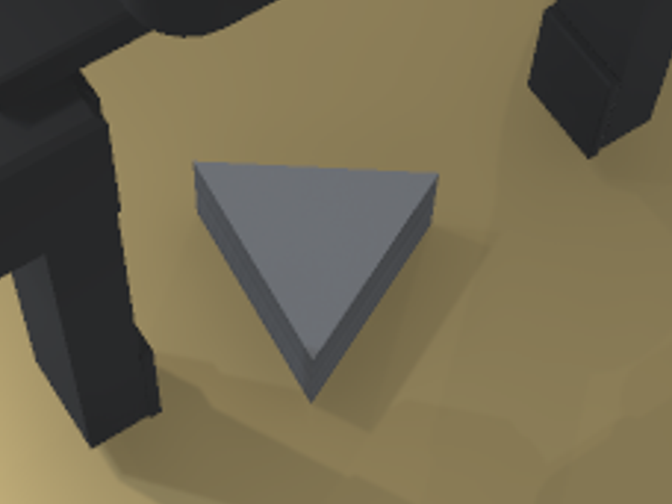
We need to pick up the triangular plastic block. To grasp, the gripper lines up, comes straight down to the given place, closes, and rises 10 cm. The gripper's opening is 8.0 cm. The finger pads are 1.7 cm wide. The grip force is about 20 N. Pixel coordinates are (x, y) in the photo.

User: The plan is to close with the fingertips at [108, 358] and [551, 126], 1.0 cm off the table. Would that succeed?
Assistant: Yes.
